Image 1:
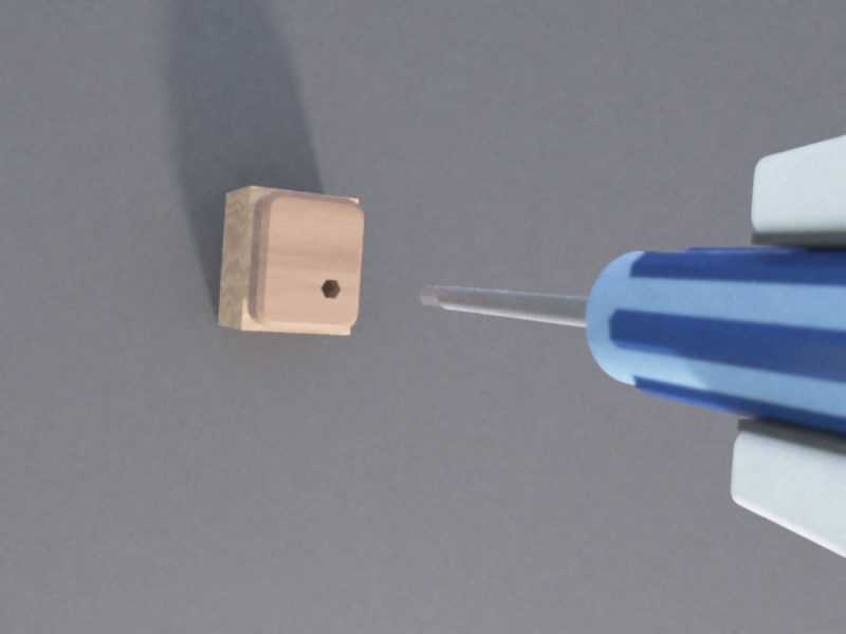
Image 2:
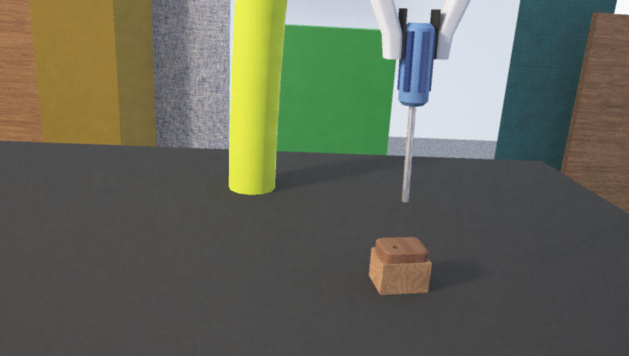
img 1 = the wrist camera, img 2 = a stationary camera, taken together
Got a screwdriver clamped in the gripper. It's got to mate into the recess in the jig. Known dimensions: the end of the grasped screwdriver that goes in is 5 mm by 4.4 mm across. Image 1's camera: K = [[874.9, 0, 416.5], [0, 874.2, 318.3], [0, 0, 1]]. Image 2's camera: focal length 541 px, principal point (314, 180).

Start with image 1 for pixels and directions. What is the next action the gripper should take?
Shift the screwdriver 0.6 mm up in the image and 8.2 mm towards the camera. Then guide it straight in.
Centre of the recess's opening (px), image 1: (331, 288)
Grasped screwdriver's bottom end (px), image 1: (427, 295)
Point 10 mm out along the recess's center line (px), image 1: (345, 289)
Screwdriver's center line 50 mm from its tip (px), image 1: (550, 308)
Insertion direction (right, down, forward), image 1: [-0.45, -0.05, 0.89]
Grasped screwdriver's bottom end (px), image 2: (405, 201)
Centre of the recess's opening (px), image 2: (396, 247)
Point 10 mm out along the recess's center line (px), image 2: (397, 235)
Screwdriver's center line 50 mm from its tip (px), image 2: (410, 135)
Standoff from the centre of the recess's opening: 40.8 mm
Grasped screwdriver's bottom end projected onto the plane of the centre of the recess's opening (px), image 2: (399, 252)
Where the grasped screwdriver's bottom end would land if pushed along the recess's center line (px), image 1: (358, 292)
